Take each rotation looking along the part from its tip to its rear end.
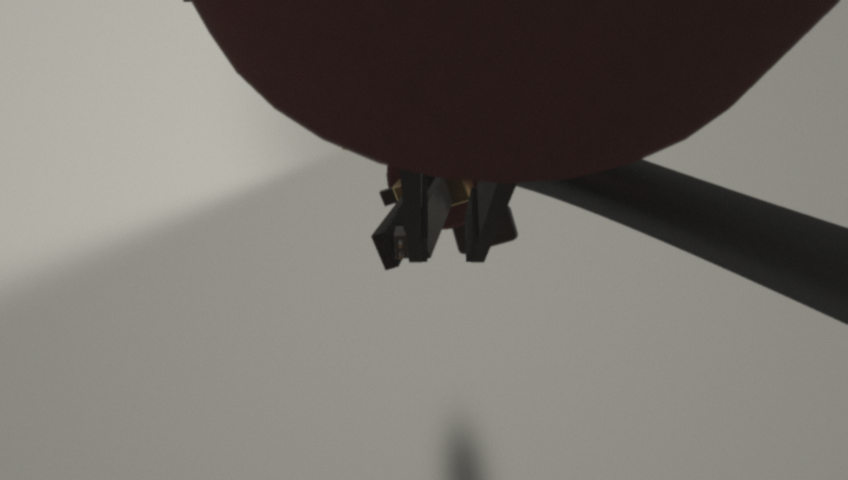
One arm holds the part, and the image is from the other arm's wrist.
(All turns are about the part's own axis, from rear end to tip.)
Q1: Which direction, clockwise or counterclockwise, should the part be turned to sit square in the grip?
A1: Counterclockwise
